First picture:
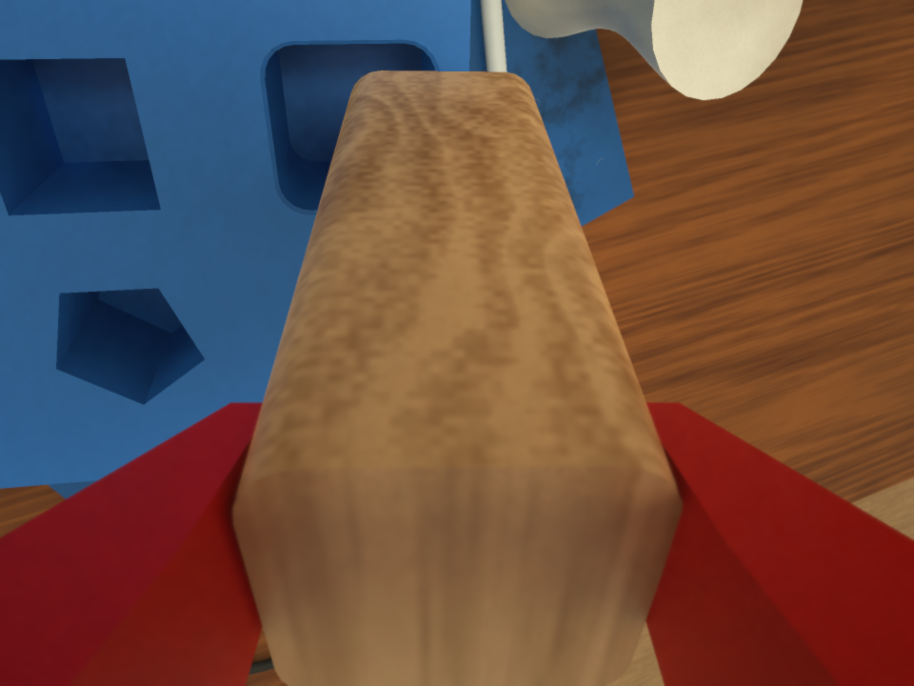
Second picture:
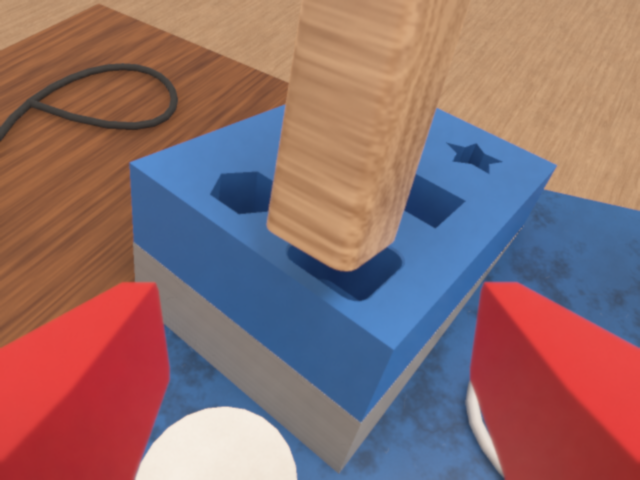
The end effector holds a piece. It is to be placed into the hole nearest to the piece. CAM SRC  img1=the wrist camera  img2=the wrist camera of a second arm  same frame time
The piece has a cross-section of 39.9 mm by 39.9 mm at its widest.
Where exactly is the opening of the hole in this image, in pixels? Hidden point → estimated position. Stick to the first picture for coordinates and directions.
x=355, y=132
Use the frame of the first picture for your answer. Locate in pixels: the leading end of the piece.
x=441, y=161
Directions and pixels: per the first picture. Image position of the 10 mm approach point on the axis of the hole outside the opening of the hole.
x=355, y=144
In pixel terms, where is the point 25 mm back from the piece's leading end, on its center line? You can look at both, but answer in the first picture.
x=443, y=211
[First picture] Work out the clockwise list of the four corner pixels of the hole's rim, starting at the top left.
x=259, y=45, x=436, y=43, x=436, y=206, x=282, y=213
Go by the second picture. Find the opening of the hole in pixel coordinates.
x=346, y=255
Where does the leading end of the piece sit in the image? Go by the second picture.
x=332, y=231
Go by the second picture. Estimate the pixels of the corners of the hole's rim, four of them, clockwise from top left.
x=280, y=251, x=336, y=213, x=409, y=258, x=358, y=305
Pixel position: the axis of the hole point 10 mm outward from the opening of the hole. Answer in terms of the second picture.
x=351, y=238
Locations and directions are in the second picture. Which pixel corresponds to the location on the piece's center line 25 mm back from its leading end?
x=346, y=172
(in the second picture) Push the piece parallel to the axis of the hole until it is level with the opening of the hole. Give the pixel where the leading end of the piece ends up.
x=320, y=275
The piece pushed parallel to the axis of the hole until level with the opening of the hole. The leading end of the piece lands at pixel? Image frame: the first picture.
x=430, y=130
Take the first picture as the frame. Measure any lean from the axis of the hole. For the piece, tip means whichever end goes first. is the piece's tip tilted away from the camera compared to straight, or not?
no
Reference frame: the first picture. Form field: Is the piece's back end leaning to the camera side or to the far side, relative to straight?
The back end leans 3° to the far side.
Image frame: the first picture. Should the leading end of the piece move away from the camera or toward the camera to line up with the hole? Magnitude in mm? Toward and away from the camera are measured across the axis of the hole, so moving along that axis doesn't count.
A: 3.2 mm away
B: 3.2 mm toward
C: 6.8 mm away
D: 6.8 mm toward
B
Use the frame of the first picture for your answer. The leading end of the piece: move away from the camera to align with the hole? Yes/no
no
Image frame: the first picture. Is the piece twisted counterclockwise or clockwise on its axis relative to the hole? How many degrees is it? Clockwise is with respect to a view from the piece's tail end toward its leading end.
0°
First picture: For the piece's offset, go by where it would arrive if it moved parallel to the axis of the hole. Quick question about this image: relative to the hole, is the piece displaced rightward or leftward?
It's displaced rightward.
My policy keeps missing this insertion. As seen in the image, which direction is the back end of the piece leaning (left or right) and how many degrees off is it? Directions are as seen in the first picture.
Left, 7 degrees
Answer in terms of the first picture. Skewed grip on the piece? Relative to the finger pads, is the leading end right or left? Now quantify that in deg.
2° left
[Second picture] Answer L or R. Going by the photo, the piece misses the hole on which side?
L
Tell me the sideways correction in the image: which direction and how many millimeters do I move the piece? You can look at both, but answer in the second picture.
Right, 8.5 mm
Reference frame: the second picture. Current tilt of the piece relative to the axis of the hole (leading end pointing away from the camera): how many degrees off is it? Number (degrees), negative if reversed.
-7
